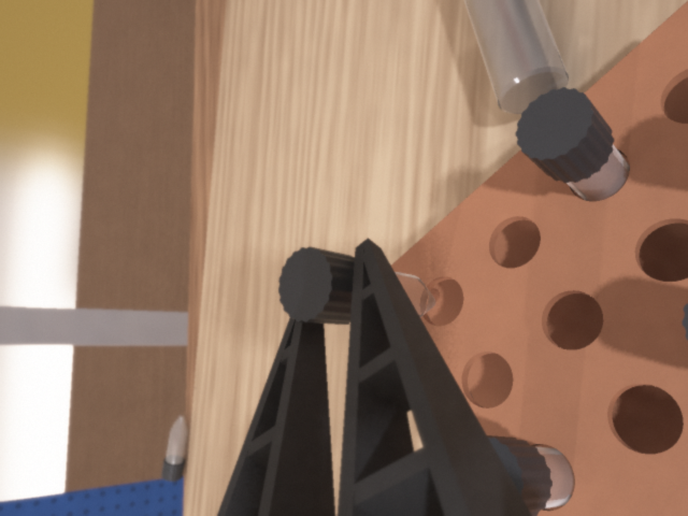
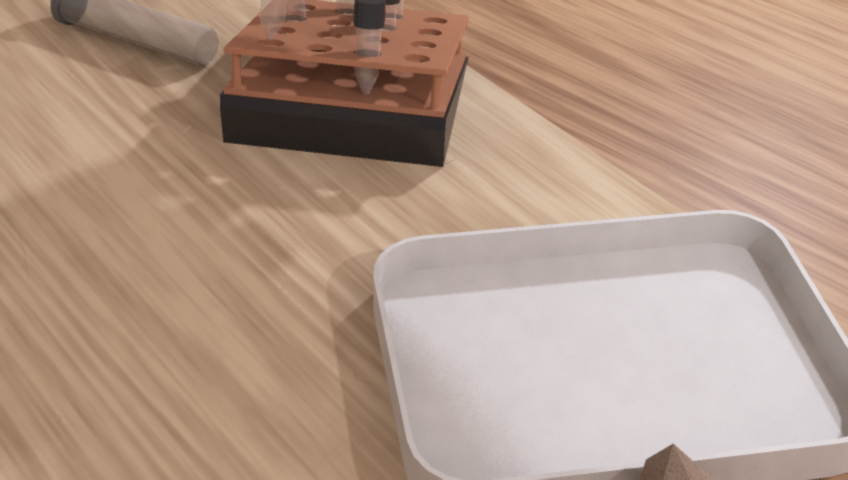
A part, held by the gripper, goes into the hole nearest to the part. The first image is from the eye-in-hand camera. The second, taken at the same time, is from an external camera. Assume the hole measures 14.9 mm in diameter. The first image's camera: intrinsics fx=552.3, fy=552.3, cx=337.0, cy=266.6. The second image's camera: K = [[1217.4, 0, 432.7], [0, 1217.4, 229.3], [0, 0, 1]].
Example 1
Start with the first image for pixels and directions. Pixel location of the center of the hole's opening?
(441, 301)
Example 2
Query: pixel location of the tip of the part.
(430, 302)
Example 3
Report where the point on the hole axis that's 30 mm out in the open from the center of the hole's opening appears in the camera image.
(378, 276)
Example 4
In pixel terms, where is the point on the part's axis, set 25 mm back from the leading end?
(379, 294)
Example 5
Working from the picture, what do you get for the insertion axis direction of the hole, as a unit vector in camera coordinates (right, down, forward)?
[0.67, 0.25, 0.70]
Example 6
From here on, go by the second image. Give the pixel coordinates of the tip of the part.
(269, 39)
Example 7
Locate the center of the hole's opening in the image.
(271, 43)
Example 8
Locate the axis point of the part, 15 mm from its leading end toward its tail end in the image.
(272, 13)
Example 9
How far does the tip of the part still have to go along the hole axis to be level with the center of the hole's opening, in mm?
2.5 mm
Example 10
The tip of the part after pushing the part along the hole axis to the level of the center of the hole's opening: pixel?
(269, 43)
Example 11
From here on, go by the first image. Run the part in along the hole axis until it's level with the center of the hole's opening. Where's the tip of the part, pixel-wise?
(435, 303)
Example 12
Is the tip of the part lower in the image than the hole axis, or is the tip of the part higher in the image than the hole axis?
Lower
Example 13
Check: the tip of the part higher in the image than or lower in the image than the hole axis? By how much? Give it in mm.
1.4 mm lower
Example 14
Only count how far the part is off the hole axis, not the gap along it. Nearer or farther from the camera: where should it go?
nearer
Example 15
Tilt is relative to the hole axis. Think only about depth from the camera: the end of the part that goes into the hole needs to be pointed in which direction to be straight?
Toward the camera
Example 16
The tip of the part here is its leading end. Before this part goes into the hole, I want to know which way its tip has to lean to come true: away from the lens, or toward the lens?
Toward the lens
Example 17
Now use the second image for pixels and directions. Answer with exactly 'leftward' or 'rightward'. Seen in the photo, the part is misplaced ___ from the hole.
leftward
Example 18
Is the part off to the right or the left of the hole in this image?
The left
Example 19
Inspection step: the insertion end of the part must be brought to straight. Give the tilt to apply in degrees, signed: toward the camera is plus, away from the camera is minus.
5°
